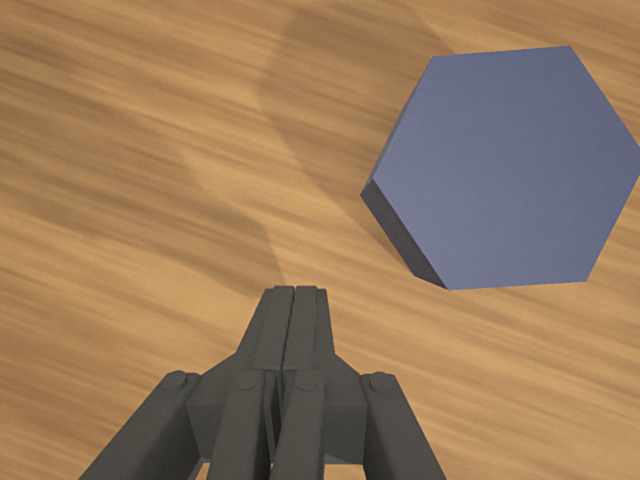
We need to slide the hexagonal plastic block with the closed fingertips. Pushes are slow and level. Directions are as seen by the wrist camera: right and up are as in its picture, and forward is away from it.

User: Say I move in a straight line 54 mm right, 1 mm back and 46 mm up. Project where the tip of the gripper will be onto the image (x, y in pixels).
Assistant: (455, 177)

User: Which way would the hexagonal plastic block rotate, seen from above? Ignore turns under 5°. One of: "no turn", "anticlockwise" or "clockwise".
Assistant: clockwise

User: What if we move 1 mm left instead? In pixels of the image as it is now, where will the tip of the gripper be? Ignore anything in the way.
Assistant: (295, 312)

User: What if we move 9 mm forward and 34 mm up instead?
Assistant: (298, 215)

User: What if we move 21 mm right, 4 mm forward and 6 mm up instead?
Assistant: (355, 294)

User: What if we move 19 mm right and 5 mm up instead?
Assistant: (351, 298)
